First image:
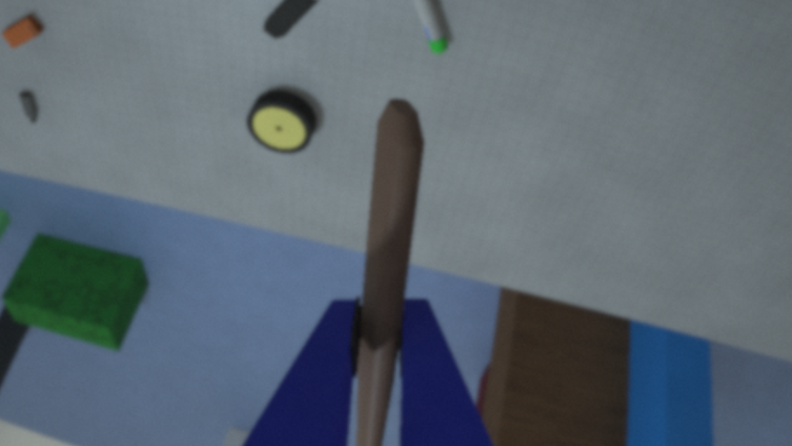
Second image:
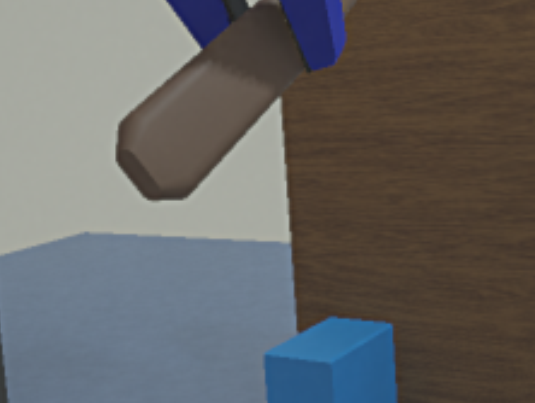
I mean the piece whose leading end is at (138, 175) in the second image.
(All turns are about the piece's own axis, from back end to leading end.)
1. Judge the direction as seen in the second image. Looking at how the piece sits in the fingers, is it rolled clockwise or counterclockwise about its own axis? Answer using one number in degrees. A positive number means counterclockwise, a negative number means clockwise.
17
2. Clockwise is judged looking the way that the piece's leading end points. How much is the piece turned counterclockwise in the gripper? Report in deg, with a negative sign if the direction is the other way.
-17
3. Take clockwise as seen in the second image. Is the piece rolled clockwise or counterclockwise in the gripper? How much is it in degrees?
17 degrees counterclockwise
